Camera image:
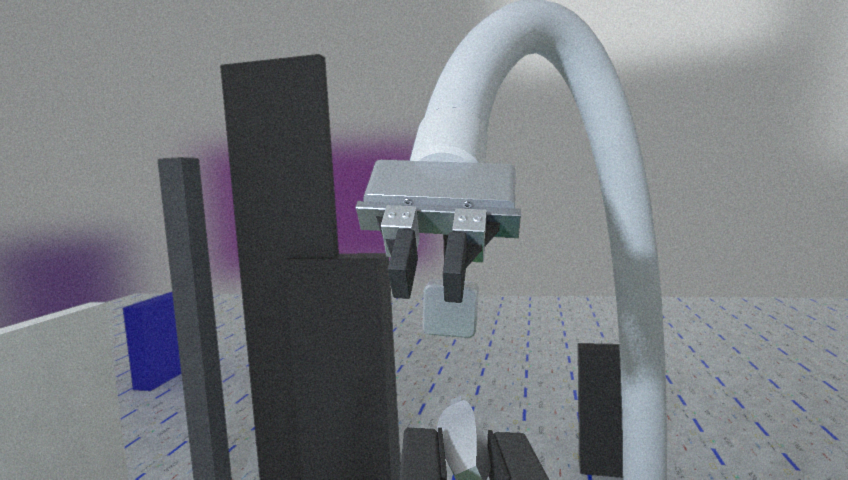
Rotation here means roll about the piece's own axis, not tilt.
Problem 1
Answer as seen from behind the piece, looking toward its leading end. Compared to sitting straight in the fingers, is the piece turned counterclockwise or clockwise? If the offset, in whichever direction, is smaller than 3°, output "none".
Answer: counterclockwise
